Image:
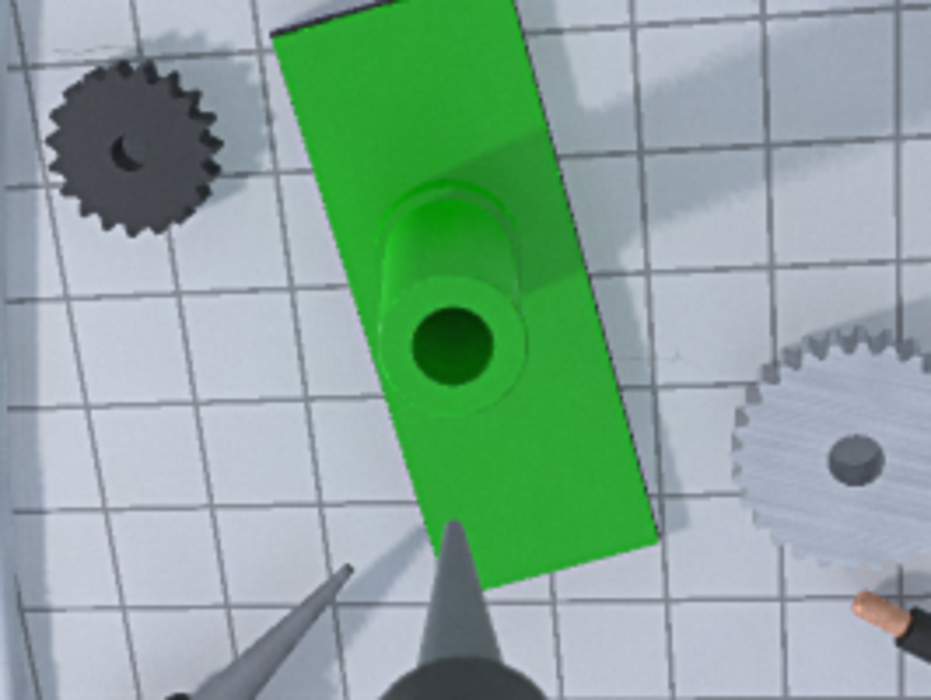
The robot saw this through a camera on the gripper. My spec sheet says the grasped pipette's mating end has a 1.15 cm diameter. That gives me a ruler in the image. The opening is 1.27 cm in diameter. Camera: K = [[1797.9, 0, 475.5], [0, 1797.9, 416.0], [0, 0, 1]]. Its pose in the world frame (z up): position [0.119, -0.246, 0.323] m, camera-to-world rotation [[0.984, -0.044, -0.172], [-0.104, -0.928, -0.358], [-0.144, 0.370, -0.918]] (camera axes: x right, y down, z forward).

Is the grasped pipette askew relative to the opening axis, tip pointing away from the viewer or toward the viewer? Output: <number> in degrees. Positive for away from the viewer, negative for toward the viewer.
0.0
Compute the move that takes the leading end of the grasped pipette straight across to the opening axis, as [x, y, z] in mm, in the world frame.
[1.3, 4.3, -0.4]
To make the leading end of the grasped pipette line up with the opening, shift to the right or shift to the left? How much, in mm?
right, 1.0 mm
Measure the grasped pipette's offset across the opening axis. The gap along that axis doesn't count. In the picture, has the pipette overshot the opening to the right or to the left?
It has overshot to the left.
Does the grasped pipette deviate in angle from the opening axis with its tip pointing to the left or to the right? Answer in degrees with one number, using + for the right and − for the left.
0.0
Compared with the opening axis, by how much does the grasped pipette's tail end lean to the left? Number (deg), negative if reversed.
0.0
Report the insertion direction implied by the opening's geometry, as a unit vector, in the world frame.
[-0.18, -0.03, -0.98]
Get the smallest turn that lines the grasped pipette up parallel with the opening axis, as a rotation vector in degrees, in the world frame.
[0, 0, 0]
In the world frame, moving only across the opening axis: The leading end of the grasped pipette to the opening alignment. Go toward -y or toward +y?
+y
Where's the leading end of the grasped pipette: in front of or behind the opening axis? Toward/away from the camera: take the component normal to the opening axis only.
behind
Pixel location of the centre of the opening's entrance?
(453, 346)
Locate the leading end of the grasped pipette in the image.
(454, 528)
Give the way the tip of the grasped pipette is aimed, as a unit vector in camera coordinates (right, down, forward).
[-0.03, -0.33, 0.94]
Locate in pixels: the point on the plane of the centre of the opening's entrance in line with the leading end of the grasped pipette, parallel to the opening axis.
(447, 374)
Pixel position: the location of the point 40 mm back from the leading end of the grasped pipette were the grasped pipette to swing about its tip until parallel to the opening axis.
(461, 683)
